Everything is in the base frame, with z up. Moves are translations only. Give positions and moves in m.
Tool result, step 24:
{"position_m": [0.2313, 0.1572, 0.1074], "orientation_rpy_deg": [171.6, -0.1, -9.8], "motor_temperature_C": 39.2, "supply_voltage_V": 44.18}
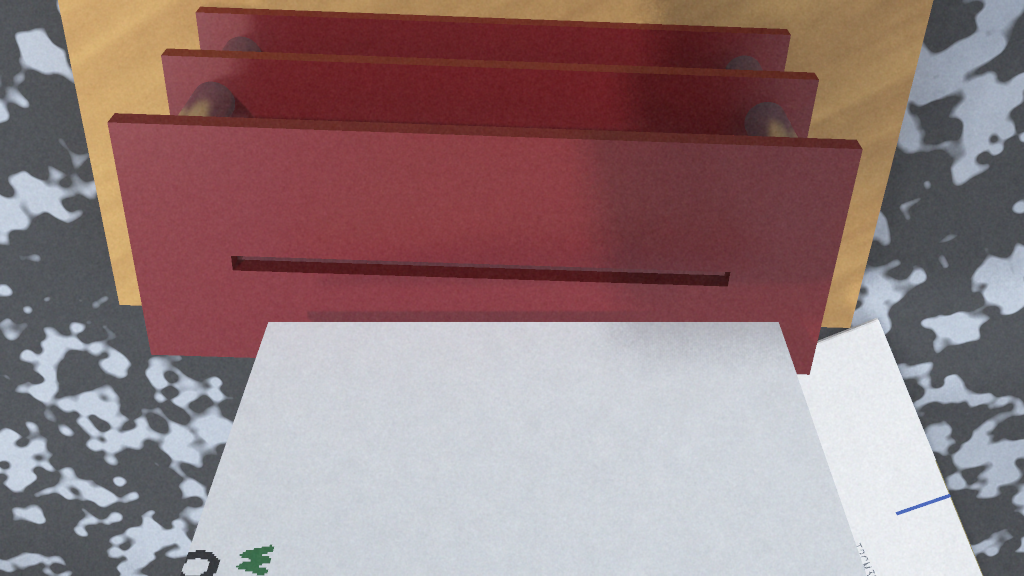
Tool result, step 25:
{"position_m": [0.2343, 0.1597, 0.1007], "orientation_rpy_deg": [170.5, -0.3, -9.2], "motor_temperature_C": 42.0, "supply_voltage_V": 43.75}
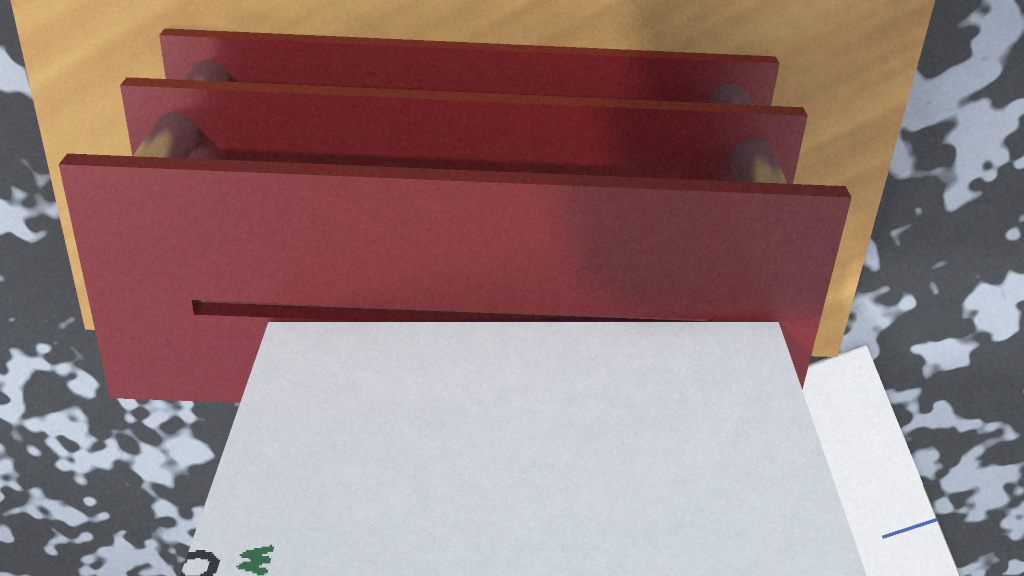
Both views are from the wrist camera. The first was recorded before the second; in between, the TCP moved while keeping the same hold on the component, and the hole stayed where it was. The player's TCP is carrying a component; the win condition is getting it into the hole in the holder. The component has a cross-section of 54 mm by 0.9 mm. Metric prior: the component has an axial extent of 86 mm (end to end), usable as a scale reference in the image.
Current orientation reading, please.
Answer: [170.5, -0.3, -9.2]
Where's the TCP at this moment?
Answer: [0.2343, 0.1597, 0.1007]
